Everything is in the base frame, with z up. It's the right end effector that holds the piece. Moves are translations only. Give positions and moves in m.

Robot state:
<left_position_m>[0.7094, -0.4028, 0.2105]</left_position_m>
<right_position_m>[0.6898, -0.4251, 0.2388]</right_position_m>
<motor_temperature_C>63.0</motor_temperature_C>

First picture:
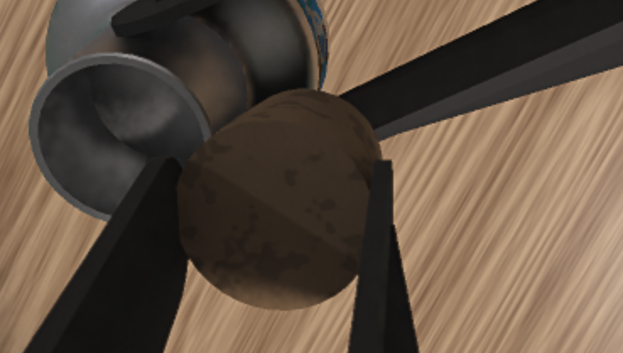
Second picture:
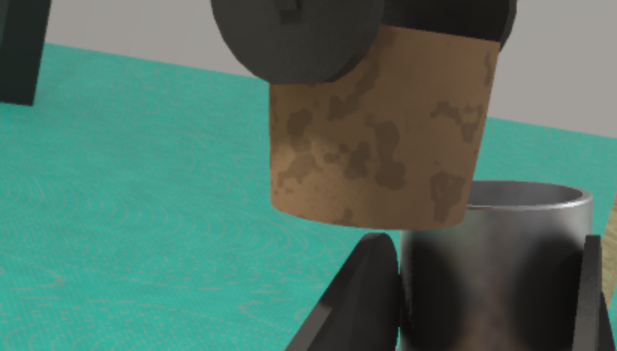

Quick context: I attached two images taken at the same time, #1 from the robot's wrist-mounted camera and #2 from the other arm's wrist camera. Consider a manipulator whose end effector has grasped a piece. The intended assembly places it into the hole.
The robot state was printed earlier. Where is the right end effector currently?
[0.6898, -0.4251, 0.2388]
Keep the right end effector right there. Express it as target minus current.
[0.0000, 0.0000, 0.0000]
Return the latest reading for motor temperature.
63.0 C
